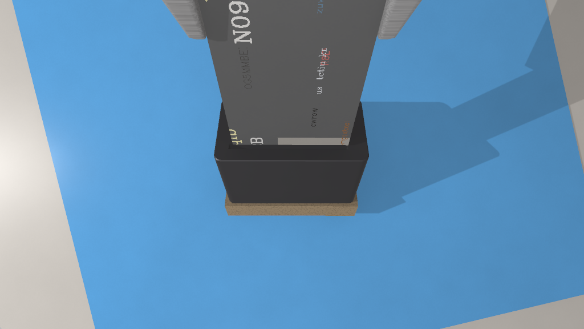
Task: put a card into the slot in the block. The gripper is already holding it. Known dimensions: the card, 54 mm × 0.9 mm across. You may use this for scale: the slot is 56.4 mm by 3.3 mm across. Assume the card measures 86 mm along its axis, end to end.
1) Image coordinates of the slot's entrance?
[288, 146]

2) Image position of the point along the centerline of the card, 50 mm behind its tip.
[291, 60]

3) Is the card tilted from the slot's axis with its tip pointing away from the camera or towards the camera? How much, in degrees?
0 deg

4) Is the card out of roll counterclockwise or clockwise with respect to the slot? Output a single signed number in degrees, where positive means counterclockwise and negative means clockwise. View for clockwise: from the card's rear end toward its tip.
0

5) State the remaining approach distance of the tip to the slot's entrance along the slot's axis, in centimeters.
0.2 cm

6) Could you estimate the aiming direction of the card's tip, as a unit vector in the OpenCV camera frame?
[-0.01, 0.52, 0.85]

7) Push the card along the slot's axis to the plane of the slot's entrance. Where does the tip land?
[290, 146]
